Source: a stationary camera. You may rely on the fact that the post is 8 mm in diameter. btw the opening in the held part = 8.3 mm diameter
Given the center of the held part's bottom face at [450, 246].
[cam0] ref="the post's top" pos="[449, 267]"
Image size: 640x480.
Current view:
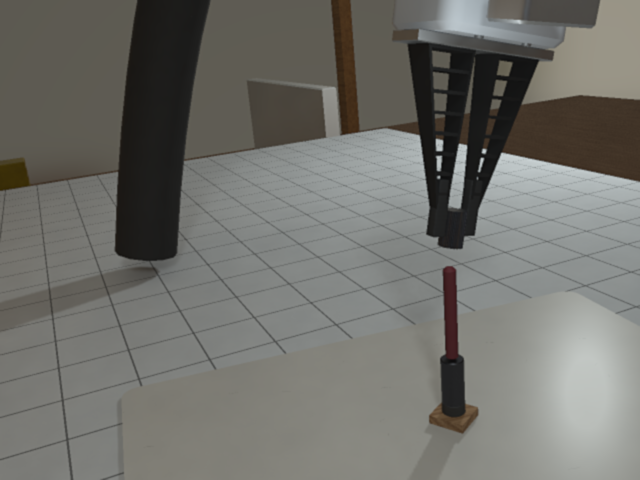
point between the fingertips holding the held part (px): [450, 235]
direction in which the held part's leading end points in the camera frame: [-0.09, 0.97, 0.21]
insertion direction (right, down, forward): [0.09, 0.95, 0.31]
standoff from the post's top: 1.24 cm
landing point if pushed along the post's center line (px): [450, 266]

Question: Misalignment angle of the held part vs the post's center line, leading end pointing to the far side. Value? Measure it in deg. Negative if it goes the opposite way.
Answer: -7.7

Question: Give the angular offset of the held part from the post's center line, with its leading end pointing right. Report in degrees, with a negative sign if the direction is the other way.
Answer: -9.1

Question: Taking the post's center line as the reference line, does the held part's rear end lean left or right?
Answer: right
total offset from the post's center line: 0.18 cm
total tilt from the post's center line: 11.9°
